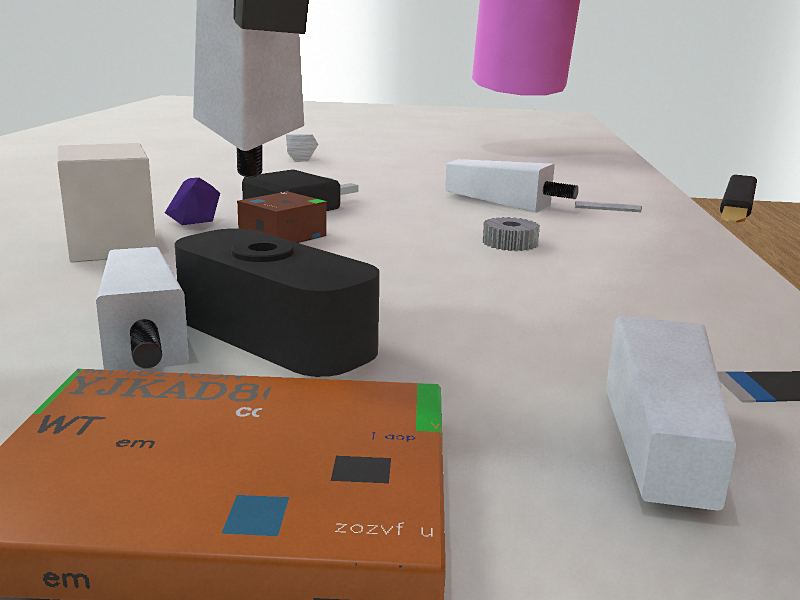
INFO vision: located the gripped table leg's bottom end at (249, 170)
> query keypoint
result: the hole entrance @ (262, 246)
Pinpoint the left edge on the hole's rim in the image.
(247, 247)
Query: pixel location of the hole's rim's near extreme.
(262, 251)
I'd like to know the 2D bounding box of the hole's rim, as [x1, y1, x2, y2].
[247, 242, 277, 251]
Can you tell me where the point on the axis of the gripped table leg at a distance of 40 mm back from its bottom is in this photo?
(248, 49)
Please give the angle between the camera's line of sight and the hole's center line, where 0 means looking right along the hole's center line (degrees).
74°
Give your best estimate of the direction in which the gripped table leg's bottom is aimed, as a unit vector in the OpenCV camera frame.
[-0.12, 0.72, 0.68]
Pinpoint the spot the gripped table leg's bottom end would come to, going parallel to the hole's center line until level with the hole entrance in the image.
(252, 246)
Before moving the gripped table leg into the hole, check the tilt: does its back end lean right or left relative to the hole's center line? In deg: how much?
right, 1°
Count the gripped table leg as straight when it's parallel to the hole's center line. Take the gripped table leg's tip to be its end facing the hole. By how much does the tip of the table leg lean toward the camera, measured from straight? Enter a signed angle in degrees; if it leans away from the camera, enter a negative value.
-24°
